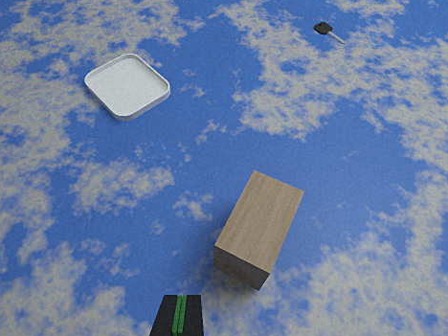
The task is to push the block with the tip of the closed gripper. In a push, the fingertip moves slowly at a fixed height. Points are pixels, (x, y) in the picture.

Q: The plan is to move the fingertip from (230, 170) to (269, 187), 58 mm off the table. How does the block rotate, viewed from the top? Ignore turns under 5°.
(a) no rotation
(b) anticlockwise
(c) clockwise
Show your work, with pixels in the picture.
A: In the picture, it goes mostly right.
The center of mass is at (256, 231). Projected to the push's height, it's at (259, 222).
The push's line passes above the center of mass.
Pushing right, above the center of mass, turns it clockwise.
Answer: c
